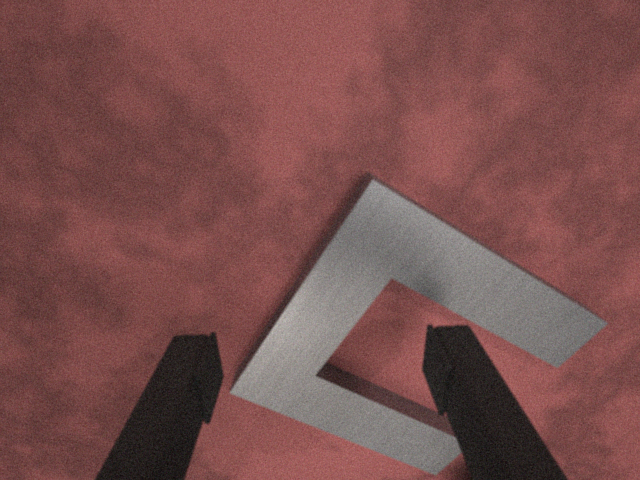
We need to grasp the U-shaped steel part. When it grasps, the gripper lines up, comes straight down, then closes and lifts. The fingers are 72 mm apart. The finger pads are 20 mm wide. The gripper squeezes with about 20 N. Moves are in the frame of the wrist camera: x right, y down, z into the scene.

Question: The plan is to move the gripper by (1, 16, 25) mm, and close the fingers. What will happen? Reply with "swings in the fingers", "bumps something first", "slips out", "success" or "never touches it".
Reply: bumps something first
